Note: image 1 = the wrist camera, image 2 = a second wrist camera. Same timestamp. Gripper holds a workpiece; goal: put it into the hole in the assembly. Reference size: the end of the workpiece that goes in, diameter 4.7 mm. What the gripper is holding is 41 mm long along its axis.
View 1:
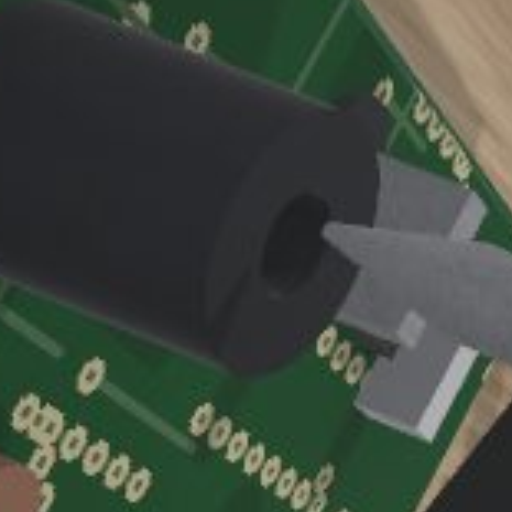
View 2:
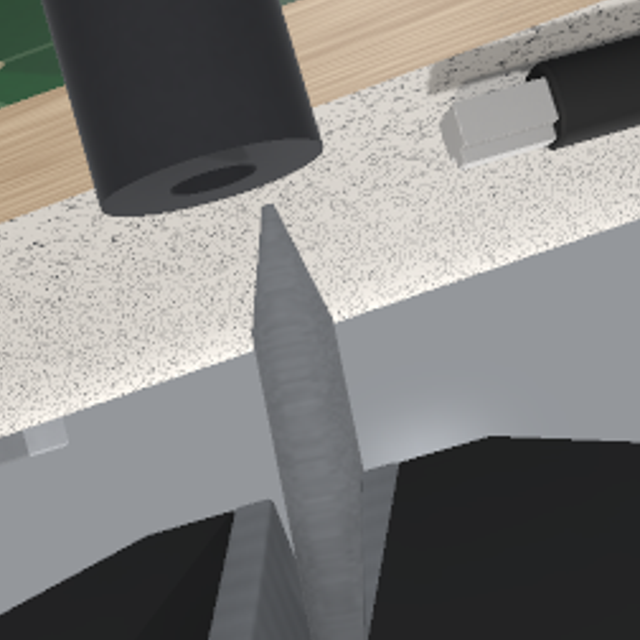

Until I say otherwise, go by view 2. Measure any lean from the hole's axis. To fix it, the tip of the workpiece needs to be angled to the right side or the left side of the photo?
It needs to be angled to the left side.

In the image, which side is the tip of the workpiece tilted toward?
Right

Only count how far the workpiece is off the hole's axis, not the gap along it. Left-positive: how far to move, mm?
3 mm

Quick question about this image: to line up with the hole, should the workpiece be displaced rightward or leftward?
It should be displaced leftward.

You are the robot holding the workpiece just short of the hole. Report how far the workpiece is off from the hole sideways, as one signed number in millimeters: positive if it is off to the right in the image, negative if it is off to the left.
+3 mm
